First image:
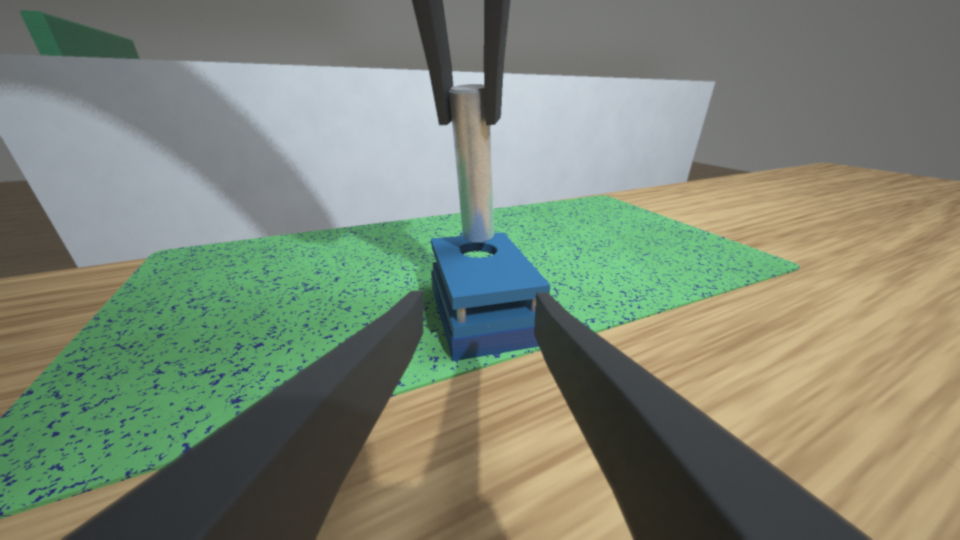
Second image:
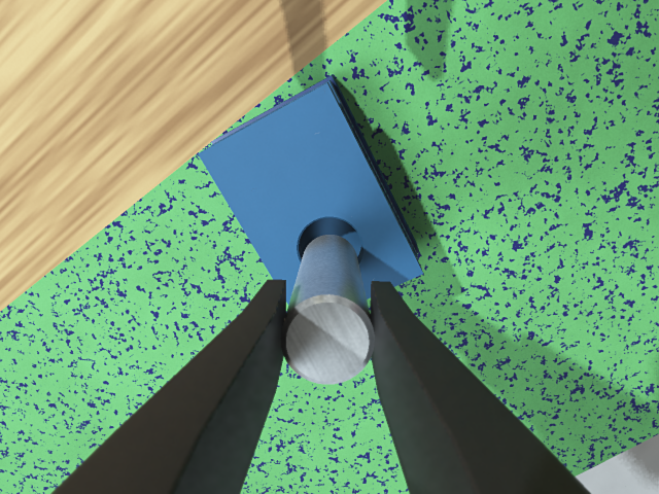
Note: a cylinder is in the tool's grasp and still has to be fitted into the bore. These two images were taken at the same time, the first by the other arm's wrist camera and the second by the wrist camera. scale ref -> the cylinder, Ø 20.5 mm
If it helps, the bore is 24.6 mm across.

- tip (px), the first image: (478, 235)
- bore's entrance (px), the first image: (478, 249)
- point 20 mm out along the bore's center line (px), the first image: (478, 220)
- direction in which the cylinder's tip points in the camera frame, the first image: [0.05, 0.80, 0.59]
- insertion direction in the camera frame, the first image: [-0.01, 0.89, 0.46]
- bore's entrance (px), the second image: (330, 248)
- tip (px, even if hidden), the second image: (330, 261)
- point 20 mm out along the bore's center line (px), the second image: (327, 268)
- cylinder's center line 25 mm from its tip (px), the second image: (329, 276)
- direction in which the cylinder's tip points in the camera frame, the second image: [0.01, -0.18, 0.98]
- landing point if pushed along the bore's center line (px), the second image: (330, 252)
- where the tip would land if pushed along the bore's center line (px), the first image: (478, 248)
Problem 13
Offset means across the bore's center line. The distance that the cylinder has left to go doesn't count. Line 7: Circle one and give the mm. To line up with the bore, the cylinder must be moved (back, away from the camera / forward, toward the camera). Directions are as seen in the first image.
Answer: Forward, toward the camera, 1.6 mm
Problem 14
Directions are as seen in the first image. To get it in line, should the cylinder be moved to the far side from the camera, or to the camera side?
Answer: To the camera side, 1.6 mm.
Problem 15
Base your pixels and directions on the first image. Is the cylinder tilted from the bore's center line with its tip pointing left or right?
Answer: right
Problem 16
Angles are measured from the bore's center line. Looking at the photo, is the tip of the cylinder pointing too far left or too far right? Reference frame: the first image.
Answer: It's pointing too far right.
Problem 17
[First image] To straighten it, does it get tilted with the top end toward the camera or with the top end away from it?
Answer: Top away
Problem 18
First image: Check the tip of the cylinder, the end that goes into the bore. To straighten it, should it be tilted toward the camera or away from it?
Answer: Toward the camera
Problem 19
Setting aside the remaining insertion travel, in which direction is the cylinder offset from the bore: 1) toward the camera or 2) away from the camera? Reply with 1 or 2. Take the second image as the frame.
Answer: 2
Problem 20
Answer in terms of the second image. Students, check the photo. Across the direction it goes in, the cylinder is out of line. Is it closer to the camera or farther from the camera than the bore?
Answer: Farther
